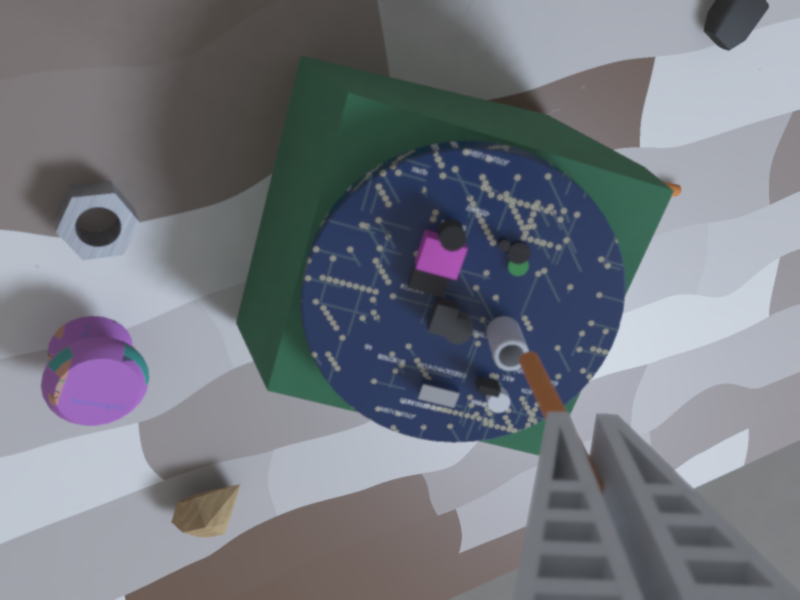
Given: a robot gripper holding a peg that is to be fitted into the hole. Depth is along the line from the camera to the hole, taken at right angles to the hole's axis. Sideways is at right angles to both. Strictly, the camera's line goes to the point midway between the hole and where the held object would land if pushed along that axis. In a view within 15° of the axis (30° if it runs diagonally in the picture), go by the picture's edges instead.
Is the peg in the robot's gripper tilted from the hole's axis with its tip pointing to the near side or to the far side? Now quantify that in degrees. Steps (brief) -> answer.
Tip at [528, 360]
20 mm back along its center line: [549, 403]
If it were straight, that would be at [545, 403]
The difference has a component of 1.5 px to the far side
At about 3.69 px/mm, that's 1.5 / 3.69 = 0.4 mm
Its rear end leans asin(0.4 / 20) = 1° that way, so its tip points to the near side
Final answer: near side, 1°

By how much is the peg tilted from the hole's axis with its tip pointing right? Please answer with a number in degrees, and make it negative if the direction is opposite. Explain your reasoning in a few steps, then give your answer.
Tip at [528, 360]
20 mm back along its center line: [549, 403]
If it were straight, that would be at [545, 403]
The difference has a component of 4.4 px right
At about 4.44 px/mm, that's 4.4 / 4.44 = 1.0 mm
Its rear end leans asin(1.0 / 20) = 3° that way, so its tip points left
Final answer: -3

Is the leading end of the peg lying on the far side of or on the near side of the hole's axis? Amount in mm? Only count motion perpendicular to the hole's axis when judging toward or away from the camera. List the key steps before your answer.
Tip at [528, 360], hole at [511, 355]
Gap along the axis ≈ 8.9 mm
Pushed straight in, it lands at [522, 343]
Its miss has a component of 8.2 px to the near side
Scale that way ≈ 3.32 px/mm
Offset = 8.2 / 3.32 = 2.5 mm
Final answer: near side, 2.5 mm

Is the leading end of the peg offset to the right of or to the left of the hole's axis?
right

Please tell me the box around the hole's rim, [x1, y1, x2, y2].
[498, 344, 524, 367]

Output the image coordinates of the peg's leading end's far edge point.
[531, 367]

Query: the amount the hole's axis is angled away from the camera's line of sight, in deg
31°

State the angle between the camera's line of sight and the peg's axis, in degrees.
33°

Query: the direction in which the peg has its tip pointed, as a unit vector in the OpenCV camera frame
[-0.08, -0.42, 0.91]

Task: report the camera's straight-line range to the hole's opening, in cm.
20.6 cm

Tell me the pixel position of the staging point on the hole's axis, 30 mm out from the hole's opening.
[533, 419]

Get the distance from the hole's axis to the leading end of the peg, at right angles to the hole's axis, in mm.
4.5 mm
